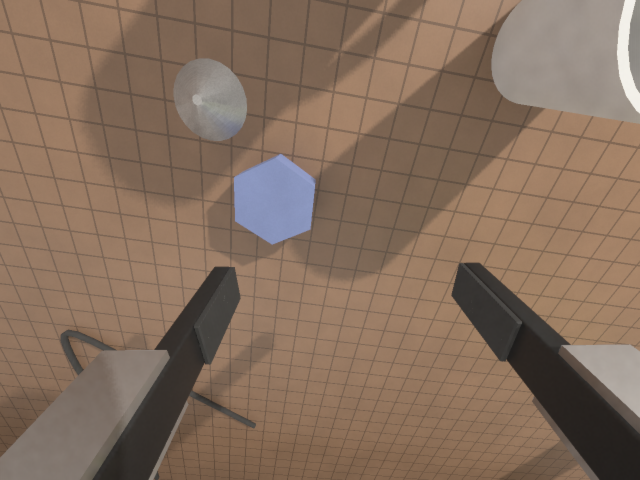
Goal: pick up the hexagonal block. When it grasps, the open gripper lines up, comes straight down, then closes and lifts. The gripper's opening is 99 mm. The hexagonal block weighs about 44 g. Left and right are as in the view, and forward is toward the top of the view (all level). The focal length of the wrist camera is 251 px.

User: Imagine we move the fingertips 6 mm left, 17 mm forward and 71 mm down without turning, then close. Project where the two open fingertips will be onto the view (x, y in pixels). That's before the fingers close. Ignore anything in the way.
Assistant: (257, 202) and (402, 199)

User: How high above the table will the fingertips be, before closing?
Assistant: 13 mm

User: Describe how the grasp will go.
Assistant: A finger hits the hexagonal block on the way in.
